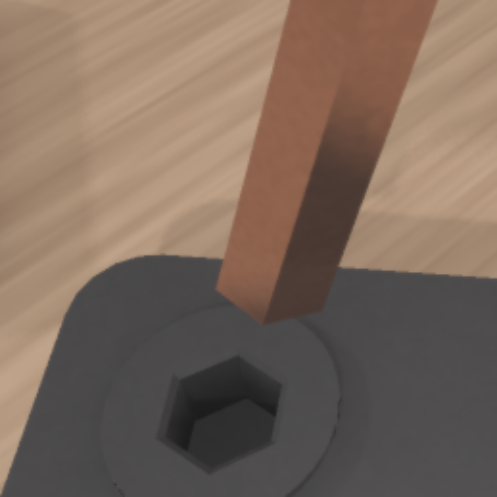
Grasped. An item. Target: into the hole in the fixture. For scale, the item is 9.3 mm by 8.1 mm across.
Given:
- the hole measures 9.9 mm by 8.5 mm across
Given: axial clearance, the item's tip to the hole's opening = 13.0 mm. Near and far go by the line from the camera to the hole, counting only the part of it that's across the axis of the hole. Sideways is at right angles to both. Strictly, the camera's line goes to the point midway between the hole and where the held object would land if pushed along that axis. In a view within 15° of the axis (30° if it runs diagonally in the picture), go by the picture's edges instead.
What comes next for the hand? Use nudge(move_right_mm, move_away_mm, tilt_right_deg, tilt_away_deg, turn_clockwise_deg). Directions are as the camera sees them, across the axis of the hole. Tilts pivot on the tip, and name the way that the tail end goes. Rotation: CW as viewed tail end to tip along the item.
nudge(-5.6, -4.0, -15, -6, -3)
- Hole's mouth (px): x=224, y=407
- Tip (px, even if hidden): x=275, y=280
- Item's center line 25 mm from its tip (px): x=347, y=52
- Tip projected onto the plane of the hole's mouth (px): x=283, y=346
